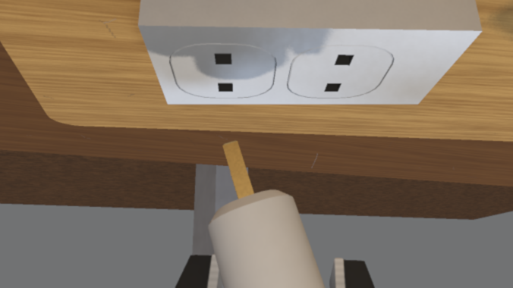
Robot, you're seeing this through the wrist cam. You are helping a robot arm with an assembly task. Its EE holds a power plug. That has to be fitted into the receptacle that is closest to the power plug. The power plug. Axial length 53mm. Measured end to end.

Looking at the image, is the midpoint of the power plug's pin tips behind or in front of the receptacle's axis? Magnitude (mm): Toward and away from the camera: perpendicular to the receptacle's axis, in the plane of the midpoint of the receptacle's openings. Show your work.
Tip at x=233, y=159, receptacle at x=224, y=74
Gap along the axis ≈ 32.3 mm
Pushed straight in, it lands at x=235, y=59
Its miss has a component of 15.0 px toward the viewer
Scale that way ≈ 1.36 px/mm
Offset = 15.0 / 1.36 = 11.0 mm
Answer: in front, 11.0 mm
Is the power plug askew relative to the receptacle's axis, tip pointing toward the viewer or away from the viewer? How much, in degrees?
away, 6°
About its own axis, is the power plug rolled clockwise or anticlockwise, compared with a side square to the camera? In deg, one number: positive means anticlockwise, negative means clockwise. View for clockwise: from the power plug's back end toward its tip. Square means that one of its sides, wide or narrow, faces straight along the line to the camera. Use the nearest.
-1
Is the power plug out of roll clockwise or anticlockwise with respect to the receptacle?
anticlockwise
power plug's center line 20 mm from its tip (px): x=254, y=226
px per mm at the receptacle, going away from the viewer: 1.3
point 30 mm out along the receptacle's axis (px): x=222, y=161
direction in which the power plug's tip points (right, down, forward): [-0.33, -0.84, 0.44]
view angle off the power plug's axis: 70°
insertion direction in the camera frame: [-0.04, -0.91, 0.41]
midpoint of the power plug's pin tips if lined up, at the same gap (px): x=222, y=169
